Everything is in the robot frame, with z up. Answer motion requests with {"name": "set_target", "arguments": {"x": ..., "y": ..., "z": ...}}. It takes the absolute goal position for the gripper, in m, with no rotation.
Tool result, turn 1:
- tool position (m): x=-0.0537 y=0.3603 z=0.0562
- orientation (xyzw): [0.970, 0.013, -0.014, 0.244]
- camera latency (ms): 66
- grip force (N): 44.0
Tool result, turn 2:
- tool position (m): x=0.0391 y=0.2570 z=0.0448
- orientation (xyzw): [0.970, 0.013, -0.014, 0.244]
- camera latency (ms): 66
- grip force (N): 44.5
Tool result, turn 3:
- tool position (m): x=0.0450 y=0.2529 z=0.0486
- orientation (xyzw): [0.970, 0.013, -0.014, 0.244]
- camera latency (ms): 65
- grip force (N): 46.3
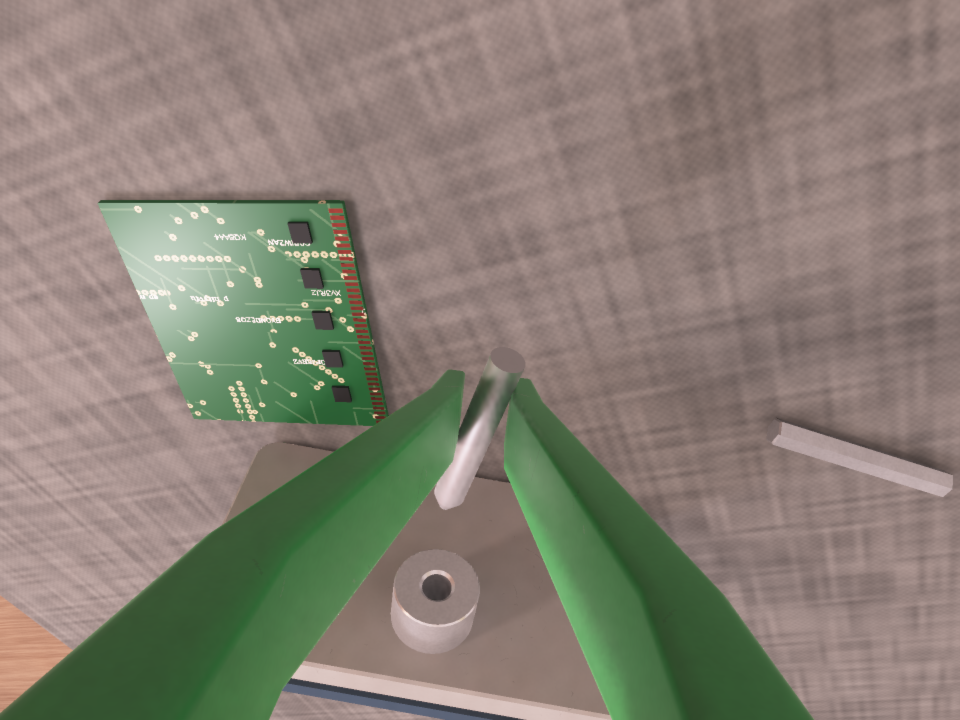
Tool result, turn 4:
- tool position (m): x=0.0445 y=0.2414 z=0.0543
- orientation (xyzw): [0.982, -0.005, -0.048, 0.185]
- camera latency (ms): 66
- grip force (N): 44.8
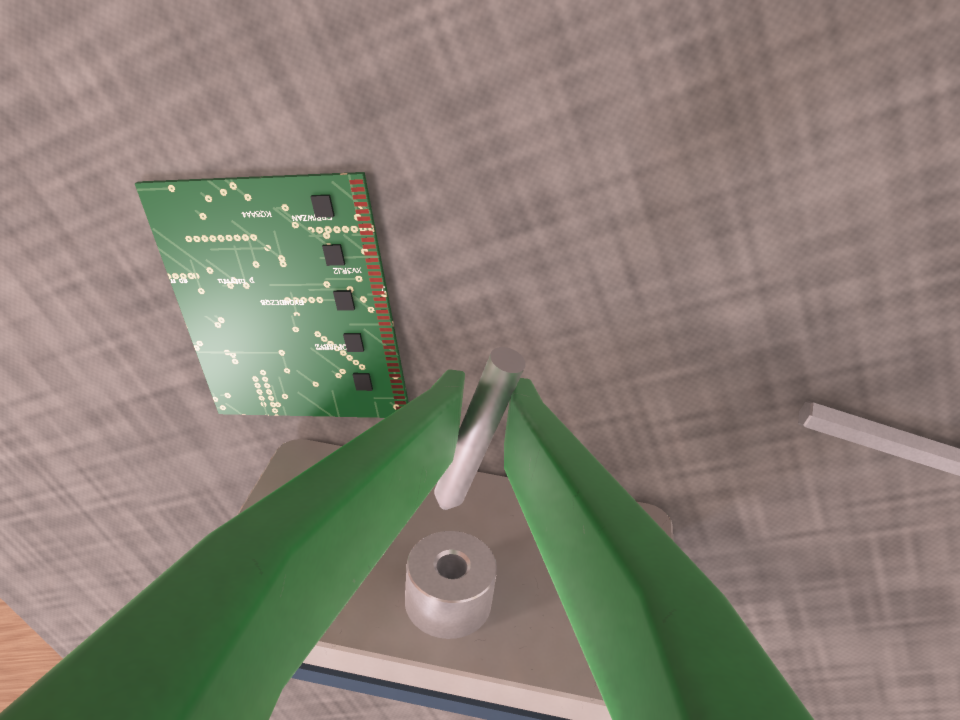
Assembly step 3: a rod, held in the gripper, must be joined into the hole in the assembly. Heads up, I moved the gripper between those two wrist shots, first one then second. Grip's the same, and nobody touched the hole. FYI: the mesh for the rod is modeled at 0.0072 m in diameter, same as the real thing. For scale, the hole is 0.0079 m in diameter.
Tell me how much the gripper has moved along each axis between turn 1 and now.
x=0.0982 y=-0.1189 z=-0.0019
